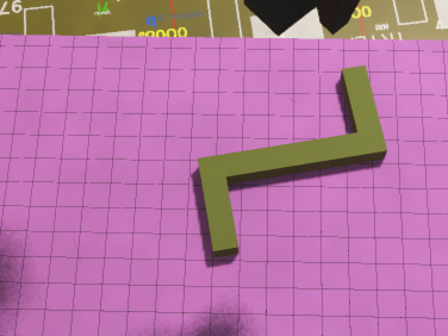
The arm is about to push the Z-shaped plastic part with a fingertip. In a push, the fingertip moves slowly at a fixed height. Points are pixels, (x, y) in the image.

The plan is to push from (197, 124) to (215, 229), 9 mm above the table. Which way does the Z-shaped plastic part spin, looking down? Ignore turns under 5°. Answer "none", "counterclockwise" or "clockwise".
counterclockwise
